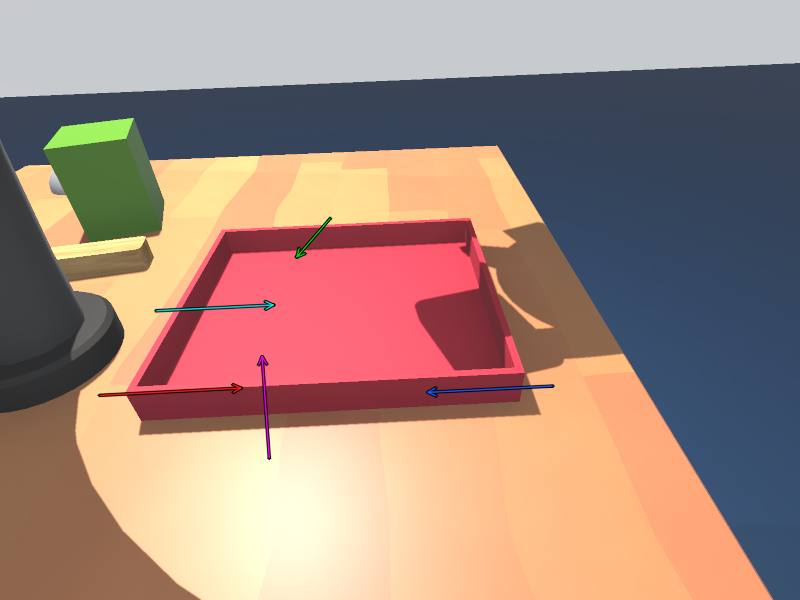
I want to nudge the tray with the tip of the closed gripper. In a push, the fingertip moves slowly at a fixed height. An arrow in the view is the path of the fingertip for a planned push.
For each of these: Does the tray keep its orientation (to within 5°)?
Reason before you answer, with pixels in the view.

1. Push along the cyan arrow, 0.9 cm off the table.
Center of mass: [341, 304]
Path: [156, 310] to [273, 305]
Looking along the push, its line passes 0.2 cm right of the center of mass.
That leaves almost no lever to turn it.
Answer: Yes.
